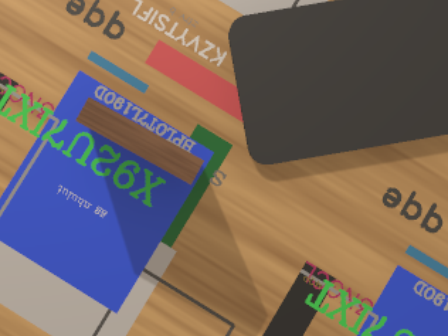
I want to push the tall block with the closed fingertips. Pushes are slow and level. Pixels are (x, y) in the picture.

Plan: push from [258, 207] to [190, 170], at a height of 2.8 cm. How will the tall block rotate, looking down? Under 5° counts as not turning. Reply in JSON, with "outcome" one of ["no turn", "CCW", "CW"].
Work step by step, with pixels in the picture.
In the picture, it goes mostly left.
The center of mass is at [142, 142].
The push's line passes through the center of mass.
Pushing left, through the center of mass, slides it with almost no turn.
Answer: {"outcome": "no turn"}
